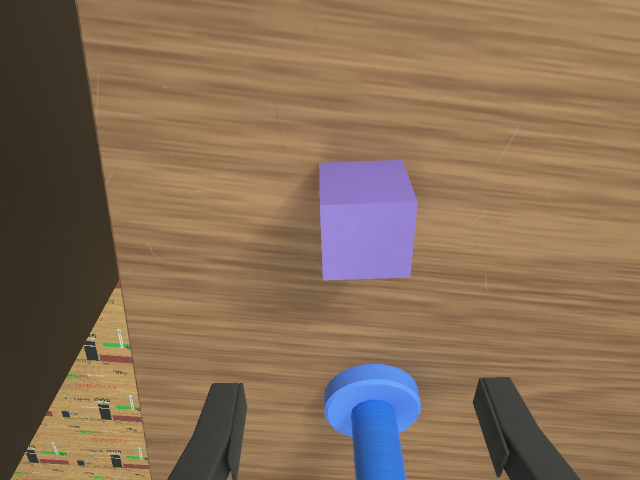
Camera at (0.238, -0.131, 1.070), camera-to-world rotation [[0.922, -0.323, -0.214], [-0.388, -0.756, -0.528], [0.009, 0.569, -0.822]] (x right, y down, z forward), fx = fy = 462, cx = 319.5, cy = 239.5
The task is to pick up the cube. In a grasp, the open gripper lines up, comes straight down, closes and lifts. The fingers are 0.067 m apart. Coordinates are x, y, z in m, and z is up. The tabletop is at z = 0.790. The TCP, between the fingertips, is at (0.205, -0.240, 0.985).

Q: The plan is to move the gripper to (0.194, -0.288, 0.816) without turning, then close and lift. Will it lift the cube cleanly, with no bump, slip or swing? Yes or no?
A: No

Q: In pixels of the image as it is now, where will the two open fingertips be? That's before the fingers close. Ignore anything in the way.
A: (296, 223) and (399, 221)
